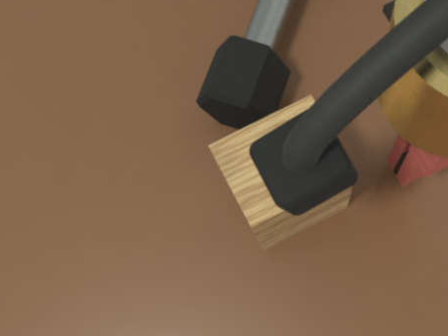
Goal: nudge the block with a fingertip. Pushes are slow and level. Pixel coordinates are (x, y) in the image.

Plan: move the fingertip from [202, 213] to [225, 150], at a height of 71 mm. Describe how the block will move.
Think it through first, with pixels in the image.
In the image, it goes mostly up.
The center of mass is at [285, 179]. Projected to the push's height, it's at [282, 162].
The push's line passes left of the center of mass.
Pushing up, left of the center of mass, turns it clockwise.
Answer: It slides, and turns clockwise by about 20° (seen from above).
